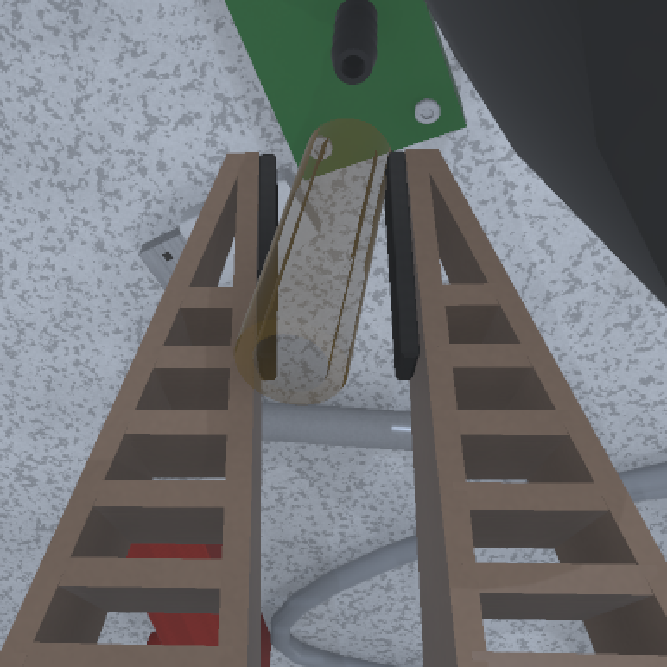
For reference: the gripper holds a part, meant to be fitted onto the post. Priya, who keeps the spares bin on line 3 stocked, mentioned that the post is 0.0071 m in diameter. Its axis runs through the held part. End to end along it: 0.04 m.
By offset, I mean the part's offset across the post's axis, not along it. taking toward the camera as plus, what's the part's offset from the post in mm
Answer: -4 mm
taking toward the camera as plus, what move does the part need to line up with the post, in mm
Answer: +4 mm
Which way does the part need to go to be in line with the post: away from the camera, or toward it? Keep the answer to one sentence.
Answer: It needs to go toward the camera.
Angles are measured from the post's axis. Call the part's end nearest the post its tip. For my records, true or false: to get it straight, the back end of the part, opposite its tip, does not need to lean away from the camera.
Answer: True
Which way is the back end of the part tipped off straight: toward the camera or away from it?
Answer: The back end is tipped away from the camera.
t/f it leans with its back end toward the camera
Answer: false
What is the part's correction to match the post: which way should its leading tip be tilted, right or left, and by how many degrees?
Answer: Left, 6 degrees
